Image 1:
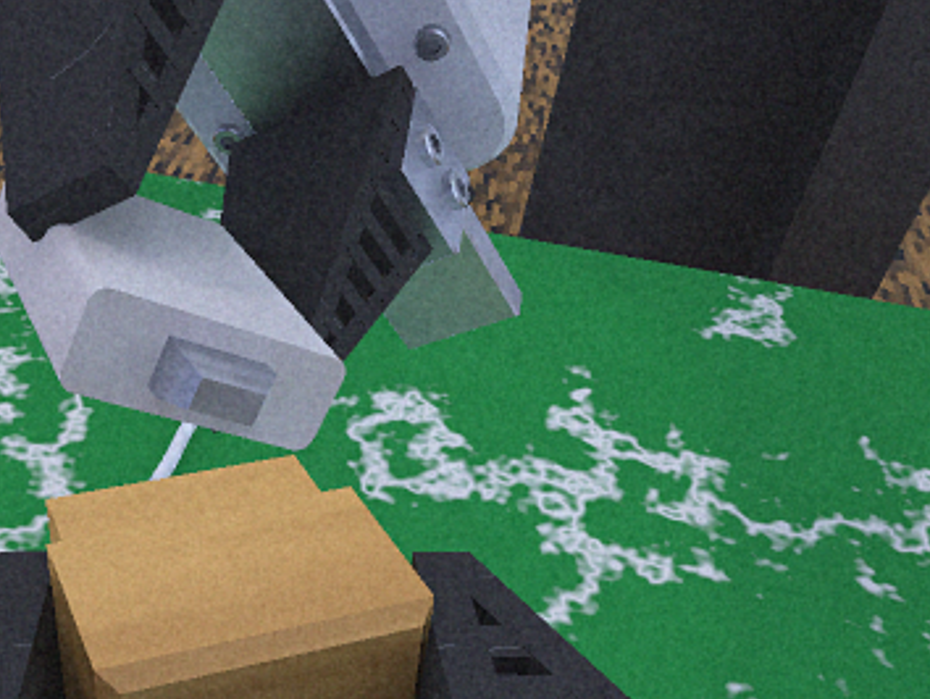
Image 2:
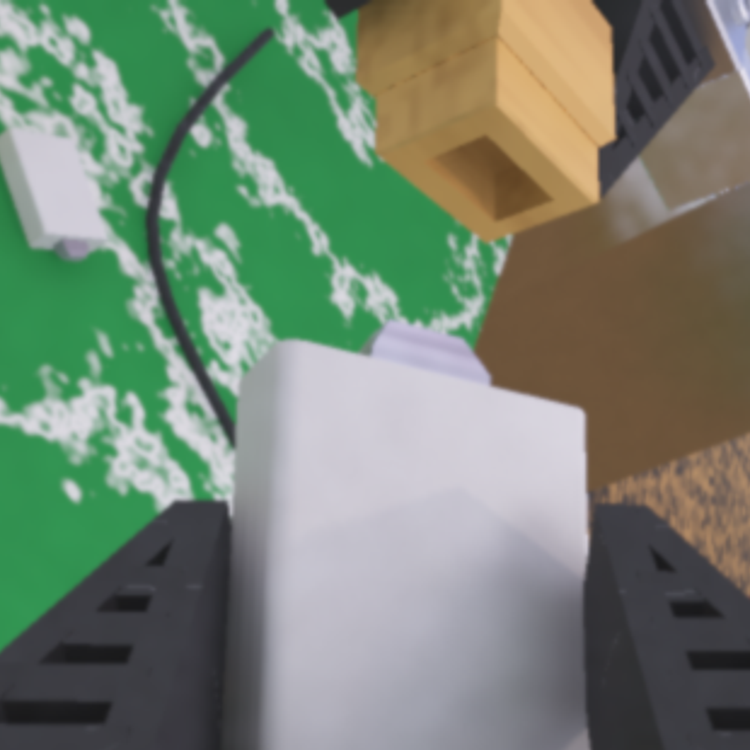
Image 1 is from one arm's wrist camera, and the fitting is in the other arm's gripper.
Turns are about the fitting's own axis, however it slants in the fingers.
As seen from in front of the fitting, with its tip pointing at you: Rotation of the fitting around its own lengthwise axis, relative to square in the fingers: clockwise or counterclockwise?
counterclockwise
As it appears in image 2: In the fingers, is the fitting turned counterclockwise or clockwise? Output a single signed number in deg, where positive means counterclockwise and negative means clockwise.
-28.5
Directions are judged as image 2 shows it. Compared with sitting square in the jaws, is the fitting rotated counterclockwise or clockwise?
clockwise
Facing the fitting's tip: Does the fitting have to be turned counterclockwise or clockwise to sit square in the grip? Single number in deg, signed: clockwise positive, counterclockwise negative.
28.5
